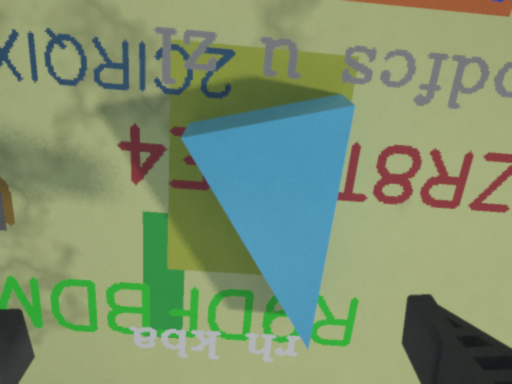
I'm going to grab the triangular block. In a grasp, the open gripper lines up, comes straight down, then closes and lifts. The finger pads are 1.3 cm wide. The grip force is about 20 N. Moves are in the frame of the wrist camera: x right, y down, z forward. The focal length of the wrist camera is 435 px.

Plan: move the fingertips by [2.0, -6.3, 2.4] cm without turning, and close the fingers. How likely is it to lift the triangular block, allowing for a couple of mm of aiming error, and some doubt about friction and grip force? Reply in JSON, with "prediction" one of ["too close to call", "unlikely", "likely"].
{"prediction": "too close to call"}
